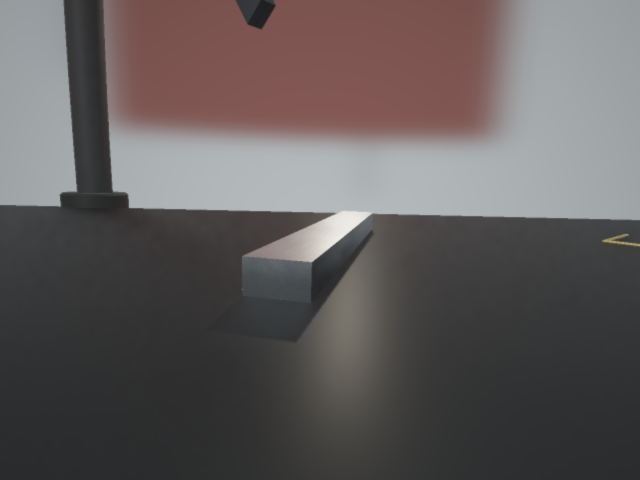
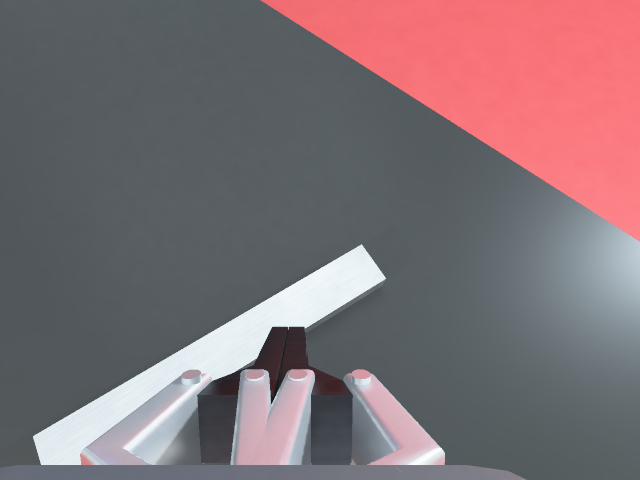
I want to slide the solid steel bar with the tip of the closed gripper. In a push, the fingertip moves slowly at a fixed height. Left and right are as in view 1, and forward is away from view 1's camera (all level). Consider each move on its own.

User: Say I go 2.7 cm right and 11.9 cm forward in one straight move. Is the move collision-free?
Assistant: Yes

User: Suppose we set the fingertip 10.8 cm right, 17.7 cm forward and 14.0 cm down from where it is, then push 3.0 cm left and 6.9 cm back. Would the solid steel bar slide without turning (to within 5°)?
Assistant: Yes.

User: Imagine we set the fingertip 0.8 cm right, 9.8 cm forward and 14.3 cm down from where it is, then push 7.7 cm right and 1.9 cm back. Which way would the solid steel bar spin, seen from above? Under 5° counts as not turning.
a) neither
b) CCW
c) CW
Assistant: c

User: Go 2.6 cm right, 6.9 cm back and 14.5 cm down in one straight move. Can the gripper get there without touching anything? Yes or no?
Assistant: No

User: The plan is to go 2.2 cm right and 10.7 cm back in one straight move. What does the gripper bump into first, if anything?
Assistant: Nothing

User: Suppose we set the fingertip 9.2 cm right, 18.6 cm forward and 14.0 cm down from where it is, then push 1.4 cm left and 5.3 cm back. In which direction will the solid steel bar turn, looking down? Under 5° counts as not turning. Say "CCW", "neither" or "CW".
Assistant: neither
